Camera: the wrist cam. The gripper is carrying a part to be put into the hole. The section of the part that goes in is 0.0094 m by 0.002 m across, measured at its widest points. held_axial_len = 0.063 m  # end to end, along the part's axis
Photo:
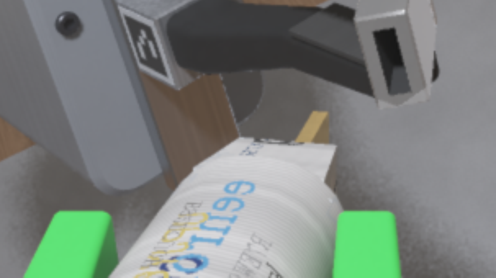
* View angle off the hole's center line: 31°
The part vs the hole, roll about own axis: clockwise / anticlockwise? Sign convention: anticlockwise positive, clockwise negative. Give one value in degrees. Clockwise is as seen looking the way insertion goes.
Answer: -13
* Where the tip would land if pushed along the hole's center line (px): (332, 98)
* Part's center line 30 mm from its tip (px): (262, 251)
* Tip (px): (323, 139)
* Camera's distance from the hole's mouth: 16.7 cm
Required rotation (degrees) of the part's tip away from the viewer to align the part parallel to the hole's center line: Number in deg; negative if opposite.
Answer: -10
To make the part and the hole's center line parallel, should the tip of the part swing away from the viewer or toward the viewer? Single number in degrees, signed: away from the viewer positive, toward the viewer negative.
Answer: -10
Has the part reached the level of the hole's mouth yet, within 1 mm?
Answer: No
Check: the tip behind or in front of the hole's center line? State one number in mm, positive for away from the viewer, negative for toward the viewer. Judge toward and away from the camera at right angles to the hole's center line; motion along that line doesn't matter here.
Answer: 7.8
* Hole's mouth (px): (392, 61)
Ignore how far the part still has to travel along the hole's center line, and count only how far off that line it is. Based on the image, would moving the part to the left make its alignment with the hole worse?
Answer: Yes
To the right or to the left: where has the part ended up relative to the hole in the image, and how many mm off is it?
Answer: To the left, 7.3 mm
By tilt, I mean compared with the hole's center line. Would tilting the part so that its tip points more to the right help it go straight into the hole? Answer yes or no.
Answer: no
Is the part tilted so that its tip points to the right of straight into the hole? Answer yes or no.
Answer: yes
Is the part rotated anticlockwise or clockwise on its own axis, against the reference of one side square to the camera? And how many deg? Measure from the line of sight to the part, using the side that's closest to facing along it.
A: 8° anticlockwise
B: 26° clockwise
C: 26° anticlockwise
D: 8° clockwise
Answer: C
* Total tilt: 12°
